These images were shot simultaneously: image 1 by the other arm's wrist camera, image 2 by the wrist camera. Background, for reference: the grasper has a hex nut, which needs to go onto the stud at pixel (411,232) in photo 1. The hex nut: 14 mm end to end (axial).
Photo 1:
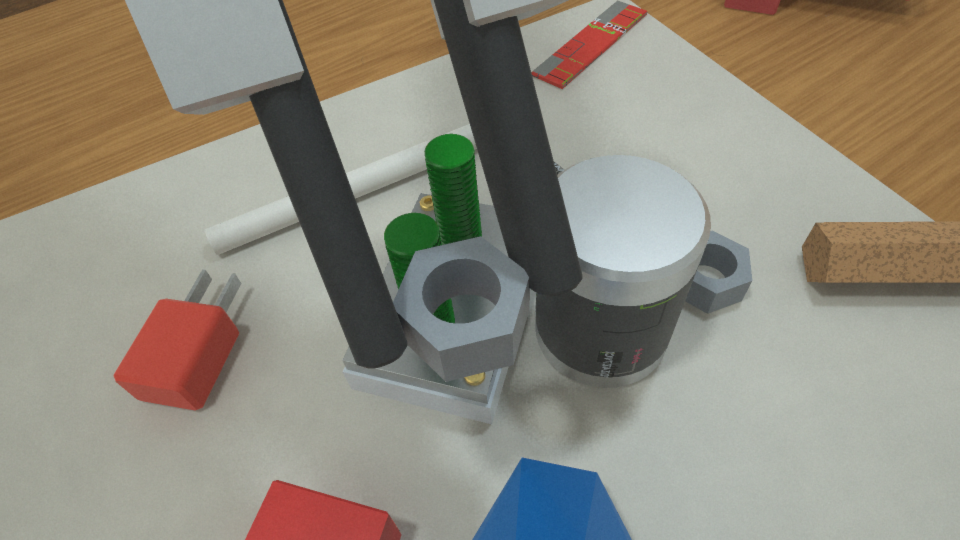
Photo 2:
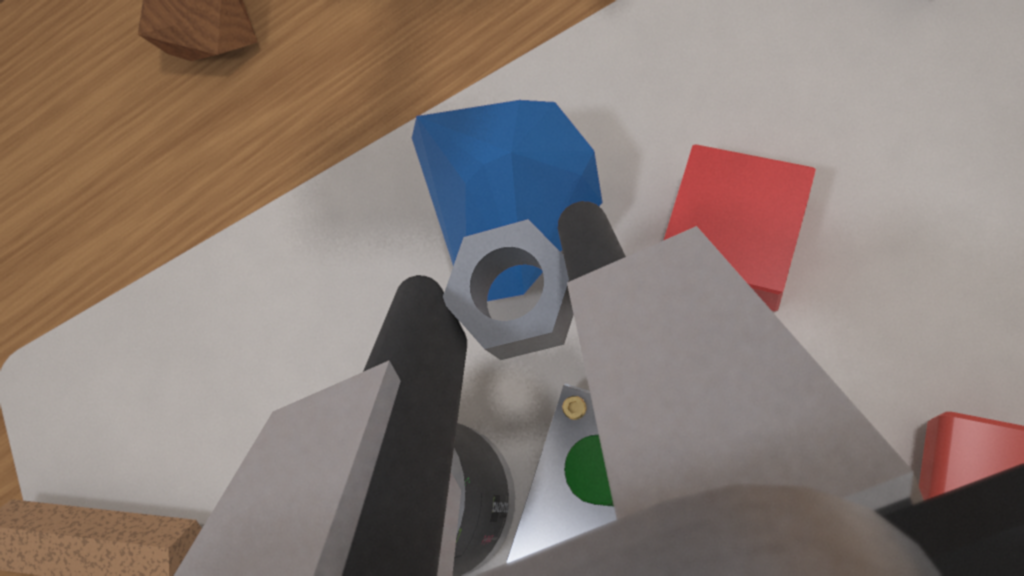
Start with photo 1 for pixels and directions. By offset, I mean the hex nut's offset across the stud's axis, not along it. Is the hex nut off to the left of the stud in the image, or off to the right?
It's off to the right.
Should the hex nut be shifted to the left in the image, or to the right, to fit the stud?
It should be shifted to the left.
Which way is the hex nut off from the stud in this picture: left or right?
right
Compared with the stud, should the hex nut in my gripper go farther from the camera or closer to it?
It should go farther from the camera.
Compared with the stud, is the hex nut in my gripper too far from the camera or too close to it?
It's too close to the camera.
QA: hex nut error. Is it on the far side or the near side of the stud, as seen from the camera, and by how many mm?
Near side, 39.3 mm
